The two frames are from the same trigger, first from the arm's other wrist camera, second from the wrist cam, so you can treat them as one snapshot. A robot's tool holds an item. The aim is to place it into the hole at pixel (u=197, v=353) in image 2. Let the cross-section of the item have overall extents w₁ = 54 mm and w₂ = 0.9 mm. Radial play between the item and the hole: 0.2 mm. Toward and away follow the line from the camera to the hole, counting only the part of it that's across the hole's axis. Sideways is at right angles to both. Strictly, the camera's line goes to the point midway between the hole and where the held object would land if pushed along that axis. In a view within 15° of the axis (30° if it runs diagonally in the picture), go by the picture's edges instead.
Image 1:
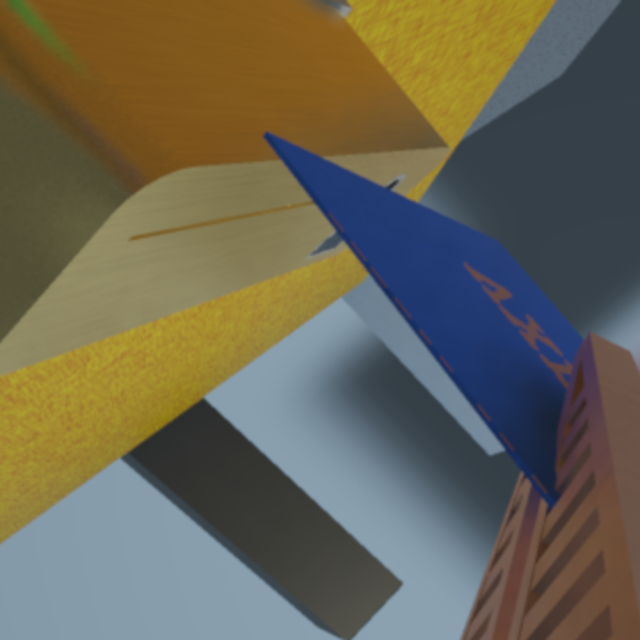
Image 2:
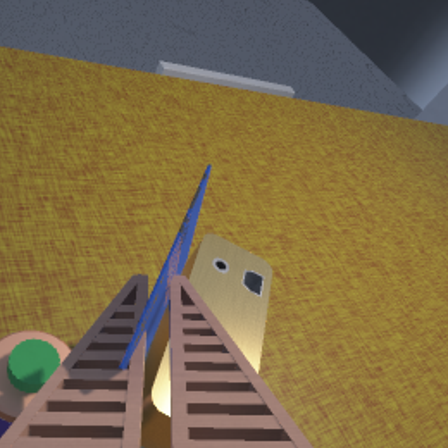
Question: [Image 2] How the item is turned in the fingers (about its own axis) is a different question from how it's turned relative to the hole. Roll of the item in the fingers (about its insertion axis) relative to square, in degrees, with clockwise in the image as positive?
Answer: 22°
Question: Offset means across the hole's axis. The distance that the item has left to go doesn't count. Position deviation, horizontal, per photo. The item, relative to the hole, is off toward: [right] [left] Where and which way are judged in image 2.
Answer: Left
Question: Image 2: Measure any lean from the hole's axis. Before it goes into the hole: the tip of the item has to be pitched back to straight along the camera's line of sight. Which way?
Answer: Toward the lens
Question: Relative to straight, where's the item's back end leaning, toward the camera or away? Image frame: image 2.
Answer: It's leaning toward the camera.
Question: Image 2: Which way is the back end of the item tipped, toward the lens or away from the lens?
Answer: Toward the lens
